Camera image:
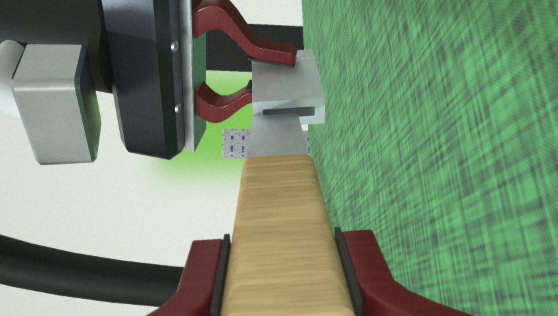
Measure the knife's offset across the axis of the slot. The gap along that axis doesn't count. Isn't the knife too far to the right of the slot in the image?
No
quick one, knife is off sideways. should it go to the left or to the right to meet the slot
to the right
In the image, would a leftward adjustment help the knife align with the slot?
No
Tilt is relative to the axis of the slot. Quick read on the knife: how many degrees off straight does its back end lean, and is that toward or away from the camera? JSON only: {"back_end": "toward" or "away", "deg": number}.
{"back_end": "toward", "deg": 18}
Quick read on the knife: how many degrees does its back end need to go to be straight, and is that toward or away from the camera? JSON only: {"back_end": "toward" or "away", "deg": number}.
{"back_end": "away", "deg": 18}
